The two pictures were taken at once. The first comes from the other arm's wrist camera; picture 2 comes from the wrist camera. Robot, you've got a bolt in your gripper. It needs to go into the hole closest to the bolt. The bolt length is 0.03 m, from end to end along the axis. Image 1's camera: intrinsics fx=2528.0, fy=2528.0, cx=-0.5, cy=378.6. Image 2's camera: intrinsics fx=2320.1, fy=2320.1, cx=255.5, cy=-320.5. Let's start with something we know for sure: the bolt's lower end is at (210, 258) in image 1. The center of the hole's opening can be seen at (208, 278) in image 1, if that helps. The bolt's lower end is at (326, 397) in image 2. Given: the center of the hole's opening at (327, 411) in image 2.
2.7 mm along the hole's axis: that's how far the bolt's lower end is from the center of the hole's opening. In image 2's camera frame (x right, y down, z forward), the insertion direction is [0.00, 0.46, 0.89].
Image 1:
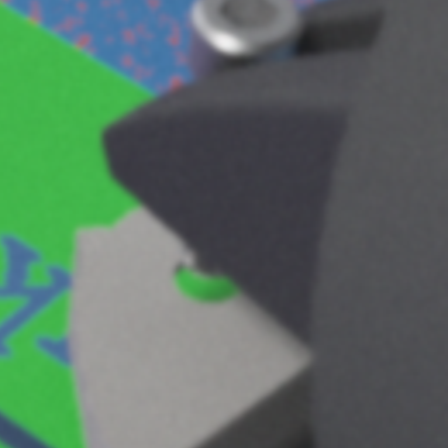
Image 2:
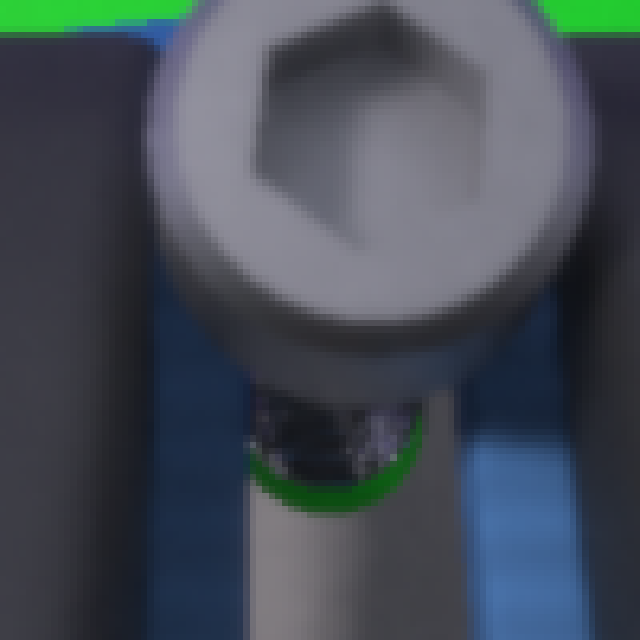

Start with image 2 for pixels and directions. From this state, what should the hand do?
It's lined up and straight, so push it straight in.
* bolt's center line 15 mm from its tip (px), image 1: (228, 140)
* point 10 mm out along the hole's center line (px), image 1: (219, 202)
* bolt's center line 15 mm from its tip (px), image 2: (344, 289)
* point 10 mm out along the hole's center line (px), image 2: (336, 348)
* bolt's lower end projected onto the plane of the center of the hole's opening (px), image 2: (324, 413)
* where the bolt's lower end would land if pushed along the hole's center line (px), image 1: (207, 278)
